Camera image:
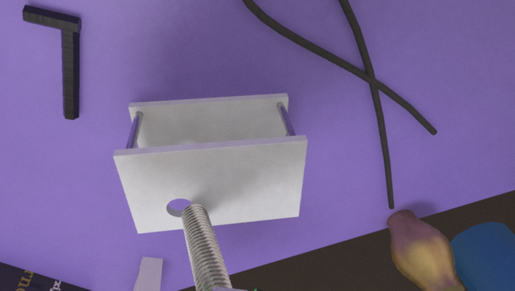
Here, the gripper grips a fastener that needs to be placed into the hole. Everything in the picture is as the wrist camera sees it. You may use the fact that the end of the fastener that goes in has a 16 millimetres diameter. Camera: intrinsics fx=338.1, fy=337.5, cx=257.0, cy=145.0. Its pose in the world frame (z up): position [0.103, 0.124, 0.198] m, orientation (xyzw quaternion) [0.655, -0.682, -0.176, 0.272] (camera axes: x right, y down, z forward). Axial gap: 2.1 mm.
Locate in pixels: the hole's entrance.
[180, 208]

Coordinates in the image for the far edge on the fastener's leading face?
[194, 223]

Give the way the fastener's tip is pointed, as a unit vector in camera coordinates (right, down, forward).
[-0.32, -0.41, 0.86]

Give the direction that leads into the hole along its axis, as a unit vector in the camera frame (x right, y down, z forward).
[-0.14, -0.60, 0.79]

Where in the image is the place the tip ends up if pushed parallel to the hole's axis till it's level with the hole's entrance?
[194, 211]

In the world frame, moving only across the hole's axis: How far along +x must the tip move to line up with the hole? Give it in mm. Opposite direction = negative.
4

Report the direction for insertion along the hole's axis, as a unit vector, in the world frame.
[0.00, 0.00, -1.00]

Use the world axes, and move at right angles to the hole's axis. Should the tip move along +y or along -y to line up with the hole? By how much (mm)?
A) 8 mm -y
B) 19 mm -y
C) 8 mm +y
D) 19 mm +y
C

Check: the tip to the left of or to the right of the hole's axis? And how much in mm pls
right, 8 mm

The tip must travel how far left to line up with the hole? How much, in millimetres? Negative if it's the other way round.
8

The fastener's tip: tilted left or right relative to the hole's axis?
left

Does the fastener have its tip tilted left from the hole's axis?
yes

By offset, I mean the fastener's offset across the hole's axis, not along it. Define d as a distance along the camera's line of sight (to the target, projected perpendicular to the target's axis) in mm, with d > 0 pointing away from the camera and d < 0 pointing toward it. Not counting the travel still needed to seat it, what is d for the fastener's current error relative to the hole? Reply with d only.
3

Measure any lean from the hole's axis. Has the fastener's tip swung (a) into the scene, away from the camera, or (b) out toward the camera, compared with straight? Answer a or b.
a

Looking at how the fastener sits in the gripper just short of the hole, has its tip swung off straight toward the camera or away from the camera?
Its tip has swung 13° away from the camera.

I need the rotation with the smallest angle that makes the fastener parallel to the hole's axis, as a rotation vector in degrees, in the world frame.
[-11, -11, 0]
